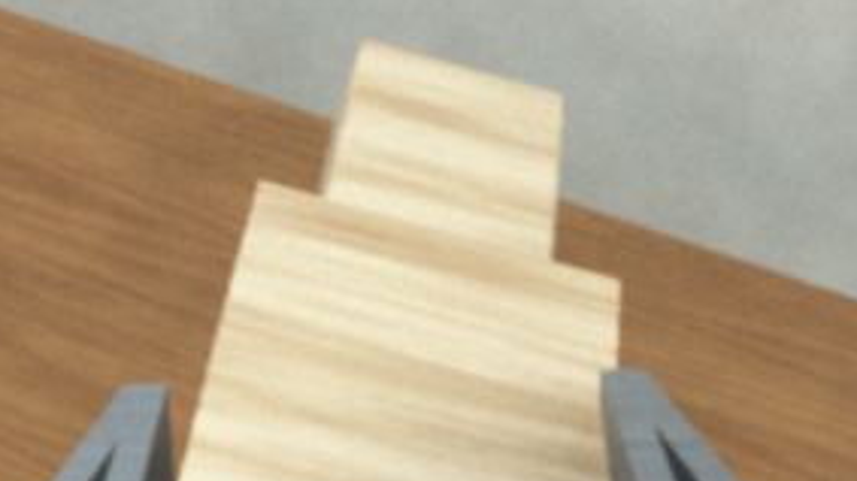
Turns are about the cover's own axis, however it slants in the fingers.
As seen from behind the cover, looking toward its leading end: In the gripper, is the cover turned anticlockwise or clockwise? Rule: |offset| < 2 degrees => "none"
clockwise

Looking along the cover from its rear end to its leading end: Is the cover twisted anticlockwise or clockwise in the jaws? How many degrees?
clockwise, 15.5 degrees

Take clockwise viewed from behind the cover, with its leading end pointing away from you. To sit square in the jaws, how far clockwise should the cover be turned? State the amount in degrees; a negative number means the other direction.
-15.5

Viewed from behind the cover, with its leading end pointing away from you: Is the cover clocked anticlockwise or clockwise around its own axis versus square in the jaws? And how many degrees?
clockwise, 15.5 degrees
